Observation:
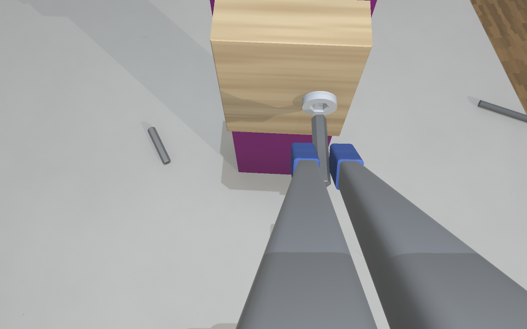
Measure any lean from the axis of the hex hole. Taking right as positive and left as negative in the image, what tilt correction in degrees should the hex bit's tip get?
3°

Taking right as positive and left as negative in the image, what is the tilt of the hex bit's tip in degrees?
-3°

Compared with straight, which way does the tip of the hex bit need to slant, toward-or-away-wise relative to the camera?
Toward the camera

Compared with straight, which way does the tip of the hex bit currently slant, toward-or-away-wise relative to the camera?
Away from the camera

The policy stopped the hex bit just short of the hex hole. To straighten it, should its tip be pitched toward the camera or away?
Its tip should be pitched toward the camera.

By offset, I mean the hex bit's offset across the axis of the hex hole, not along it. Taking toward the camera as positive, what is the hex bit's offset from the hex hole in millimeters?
-2.5 mm

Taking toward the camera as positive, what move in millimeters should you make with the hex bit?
2.5 mm
